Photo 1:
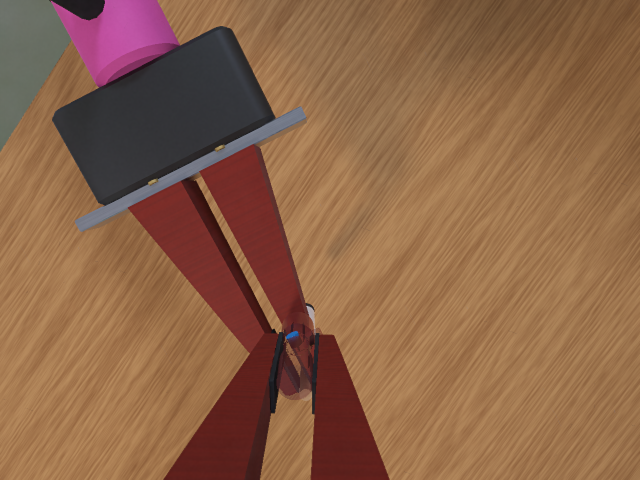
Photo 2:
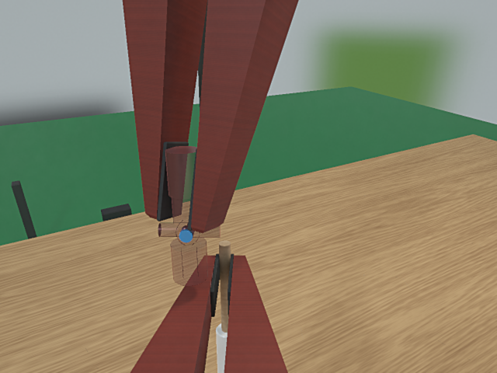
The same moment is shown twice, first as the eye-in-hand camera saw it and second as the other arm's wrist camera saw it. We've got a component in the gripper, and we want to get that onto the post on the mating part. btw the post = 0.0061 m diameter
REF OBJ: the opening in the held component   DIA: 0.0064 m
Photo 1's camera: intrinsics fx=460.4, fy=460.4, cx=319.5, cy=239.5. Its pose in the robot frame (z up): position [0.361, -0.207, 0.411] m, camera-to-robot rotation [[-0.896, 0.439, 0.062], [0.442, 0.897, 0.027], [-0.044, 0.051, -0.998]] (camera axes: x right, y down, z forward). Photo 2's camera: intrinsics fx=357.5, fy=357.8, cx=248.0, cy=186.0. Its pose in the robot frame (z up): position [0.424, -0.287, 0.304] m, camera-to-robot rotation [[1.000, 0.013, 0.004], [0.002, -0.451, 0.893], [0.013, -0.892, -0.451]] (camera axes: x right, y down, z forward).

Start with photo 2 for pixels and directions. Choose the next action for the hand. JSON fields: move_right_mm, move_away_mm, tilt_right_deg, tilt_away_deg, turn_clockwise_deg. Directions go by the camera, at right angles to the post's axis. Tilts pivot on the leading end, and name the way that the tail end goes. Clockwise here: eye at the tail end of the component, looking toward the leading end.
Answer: {"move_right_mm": 16.2, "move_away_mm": 30.8, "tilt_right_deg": 0, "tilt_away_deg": 0, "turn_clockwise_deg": 0}
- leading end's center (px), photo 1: (297, 326)
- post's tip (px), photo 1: (305, 395)
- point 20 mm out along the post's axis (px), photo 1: (305, 417)
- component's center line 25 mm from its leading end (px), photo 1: (296, 348)
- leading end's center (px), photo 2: (190, 276)
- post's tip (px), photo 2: (224, 243)
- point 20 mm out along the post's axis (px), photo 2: (223, 207)
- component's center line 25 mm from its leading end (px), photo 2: (187, 222)
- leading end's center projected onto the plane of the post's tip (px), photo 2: (190, 280)
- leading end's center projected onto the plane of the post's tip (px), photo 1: (298, 325)
